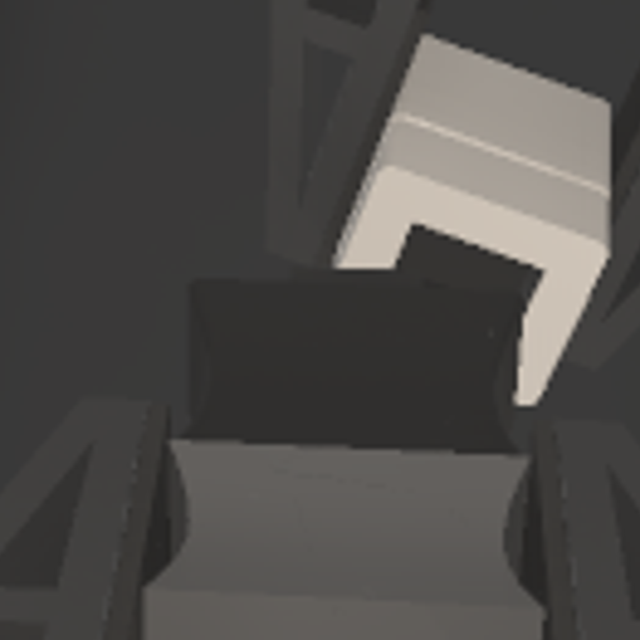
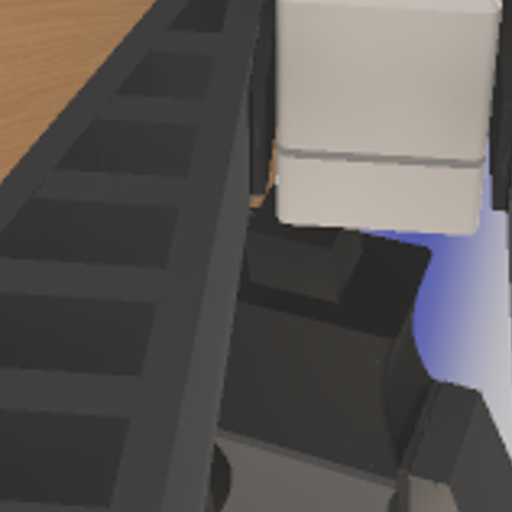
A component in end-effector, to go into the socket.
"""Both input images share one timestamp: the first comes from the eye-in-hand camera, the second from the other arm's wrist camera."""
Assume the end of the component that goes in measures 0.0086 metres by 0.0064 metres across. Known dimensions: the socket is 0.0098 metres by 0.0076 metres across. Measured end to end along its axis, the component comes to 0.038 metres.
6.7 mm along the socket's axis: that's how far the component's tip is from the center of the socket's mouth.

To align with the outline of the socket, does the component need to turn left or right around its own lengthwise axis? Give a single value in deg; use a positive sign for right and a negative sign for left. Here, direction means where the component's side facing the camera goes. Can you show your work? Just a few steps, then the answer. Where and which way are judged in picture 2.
Across its tip, its midline runs from (259, 205) to (343, 225)
Matched to the socket, that would run from (256, 215) to (346, 215)
So it's rolled about 17° left
=> 17
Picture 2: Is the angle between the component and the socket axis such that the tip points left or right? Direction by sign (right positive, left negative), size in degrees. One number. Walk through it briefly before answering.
Tip at (301, 215)
30 mm back along its center line: (326, 435)
If it were straight, that would be at (298, 428)
The difference has a component of 27.9 px right
At about 9.88 px/mm, that's 27.9 / 9.88 = 2.8 mm
Its back end leans asin(2.8 / 30) = 5° that way, so its tip points left
=> -5
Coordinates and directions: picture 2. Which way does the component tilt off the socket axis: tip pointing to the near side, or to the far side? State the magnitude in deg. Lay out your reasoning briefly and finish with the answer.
Tip at (301, 215)
30 mm back along its center line: (326, 435)
If it were straight, that would be at (298, 428)
The difference has a component of 6.9 px to the near side
At about 8.75 px/mm, that's 6.9 / 8.75 = 0.8 mm
Its back end leans asin(0.8 / 30) = 2° that way, so its tip points to the far side
=> far side, 2°
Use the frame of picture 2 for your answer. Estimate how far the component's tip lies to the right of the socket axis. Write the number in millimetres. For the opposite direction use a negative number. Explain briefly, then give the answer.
Tip at (301, 215), socket at (380, 166)
Gap along the axis ≈ 6.7 mm
Pushed straight in, it lands at (301, 160)
Its miss has a component of 78.8 px left
Scale that way ≈ 11.41 px/mm
Offset = 78.8 / 11.41 = 6.9 mm
=> -6.9
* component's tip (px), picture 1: (354, 307)
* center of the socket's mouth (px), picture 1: (459, 289)
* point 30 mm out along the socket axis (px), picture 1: (421, 549)
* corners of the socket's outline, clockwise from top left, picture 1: (412, 221), (545, 270), (505, 355), (376, 308)
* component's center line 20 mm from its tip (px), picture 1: (347, 483)
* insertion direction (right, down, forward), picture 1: [0.17, -0.48, 0.86]
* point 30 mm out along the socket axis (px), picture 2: (368, 391)
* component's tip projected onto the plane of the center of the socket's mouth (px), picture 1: (366, 258)
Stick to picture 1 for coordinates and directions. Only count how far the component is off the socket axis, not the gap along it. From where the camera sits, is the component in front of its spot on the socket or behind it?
in front
